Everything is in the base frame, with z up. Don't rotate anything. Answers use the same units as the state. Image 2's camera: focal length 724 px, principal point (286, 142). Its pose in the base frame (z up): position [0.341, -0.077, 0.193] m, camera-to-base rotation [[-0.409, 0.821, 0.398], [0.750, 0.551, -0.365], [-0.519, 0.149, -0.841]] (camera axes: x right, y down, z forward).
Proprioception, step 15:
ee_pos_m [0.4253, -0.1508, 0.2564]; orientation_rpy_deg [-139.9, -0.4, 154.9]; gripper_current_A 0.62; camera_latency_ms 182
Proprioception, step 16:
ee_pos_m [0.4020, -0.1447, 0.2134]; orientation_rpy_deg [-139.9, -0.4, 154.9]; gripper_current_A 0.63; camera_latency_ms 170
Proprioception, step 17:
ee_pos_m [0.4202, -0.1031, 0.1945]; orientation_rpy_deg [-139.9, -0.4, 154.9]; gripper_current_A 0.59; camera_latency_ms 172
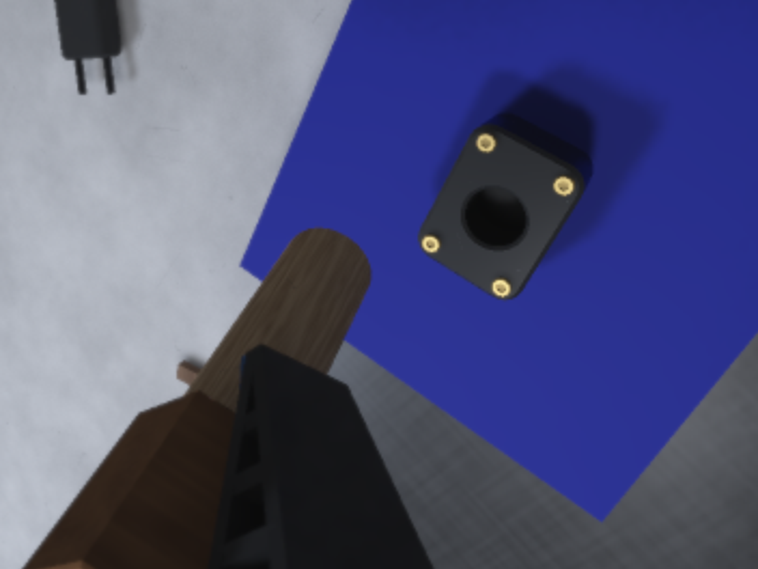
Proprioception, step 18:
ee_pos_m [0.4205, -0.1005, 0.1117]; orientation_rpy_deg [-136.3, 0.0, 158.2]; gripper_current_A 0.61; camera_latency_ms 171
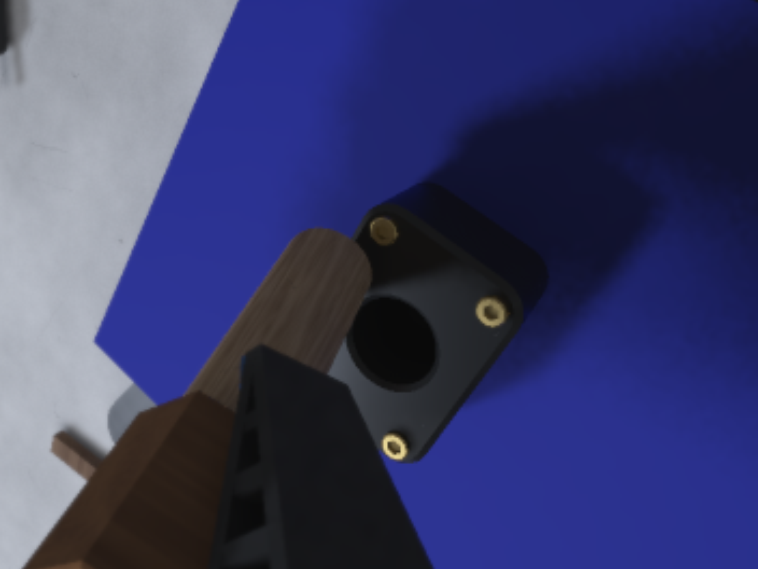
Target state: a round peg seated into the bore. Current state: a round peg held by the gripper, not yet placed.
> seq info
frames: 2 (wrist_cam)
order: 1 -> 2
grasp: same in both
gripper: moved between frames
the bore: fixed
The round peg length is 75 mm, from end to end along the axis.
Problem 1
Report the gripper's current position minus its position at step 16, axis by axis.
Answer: [0.0185, 0.0442, -0.1017]
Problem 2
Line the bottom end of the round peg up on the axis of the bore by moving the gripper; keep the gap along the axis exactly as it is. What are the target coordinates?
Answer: [0.4280, -0.0831, 0.1117]
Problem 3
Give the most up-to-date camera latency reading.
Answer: 171 ms
